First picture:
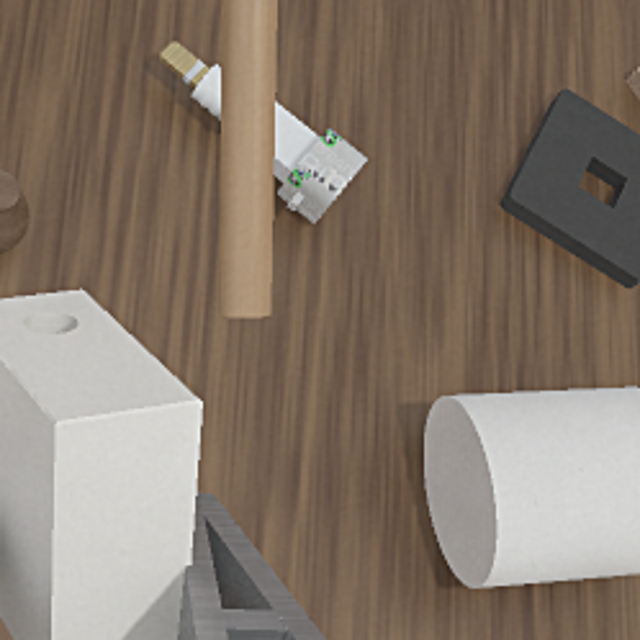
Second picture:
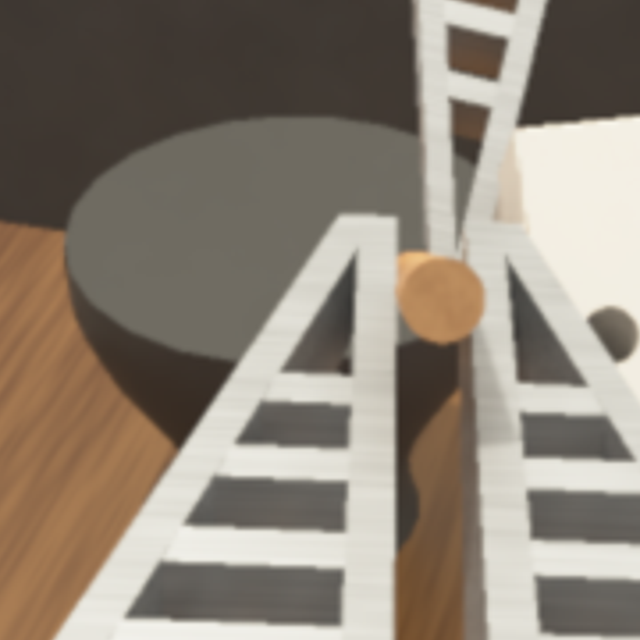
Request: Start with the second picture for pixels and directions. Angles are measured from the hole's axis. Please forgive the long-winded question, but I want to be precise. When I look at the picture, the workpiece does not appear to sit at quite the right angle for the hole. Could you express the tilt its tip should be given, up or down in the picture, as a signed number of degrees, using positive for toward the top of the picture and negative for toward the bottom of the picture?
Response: -12°
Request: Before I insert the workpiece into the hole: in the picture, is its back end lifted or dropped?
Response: Dropped
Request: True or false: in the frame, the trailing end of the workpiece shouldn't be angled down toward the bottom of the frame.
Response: True
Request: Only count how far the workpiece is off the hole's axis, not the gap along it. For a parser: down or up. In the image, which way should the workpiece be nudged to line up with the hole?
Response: down
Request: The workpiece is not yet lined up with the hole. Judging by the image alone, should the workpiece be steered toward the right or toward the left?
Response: Toward the right
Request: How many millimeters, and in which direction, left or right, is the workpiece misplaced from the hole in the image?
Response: 18 mm, left
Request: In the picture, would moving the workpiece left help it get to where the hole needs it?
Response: No
